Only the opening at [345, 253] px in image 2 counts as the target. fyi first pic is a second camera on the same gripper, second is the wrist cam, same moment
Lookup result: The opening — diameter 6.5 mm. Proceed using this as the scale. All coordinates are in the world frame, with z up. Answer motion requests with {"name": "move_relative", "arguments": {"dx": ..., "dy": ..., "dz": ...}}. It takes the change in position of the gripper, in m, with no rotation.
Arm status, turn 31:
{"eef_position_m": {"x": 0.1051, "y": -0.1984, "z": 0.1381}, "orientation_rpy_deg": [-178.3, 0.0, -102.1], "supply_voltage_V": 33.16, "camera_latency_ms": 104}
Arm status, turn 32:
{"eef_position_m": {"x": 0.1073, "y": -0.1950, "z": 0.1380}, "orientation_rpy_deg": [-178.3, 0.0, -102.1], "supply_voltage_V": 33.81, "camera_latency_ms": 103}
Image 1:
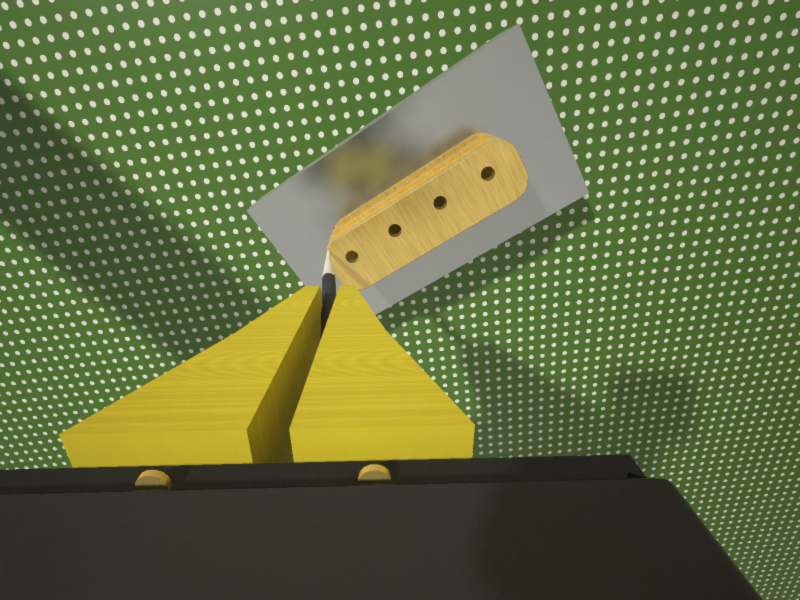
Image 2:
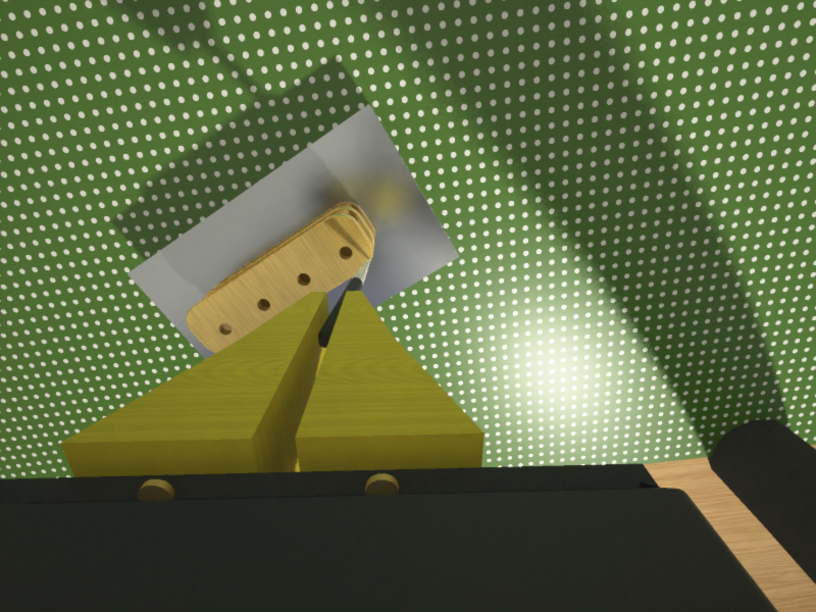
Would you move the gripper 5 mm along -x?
{"name": "move_relative", "arguments": {"dx": -0.0050, "dy": 0.0000, "dz": 0.0000}}
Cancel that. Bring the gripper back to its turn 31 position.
{"name": "move_relative", "arguments": {"dx": -0.0022, "dy": -0.0034, "dz": 0.0001}}
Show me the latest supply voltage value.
33.81 V
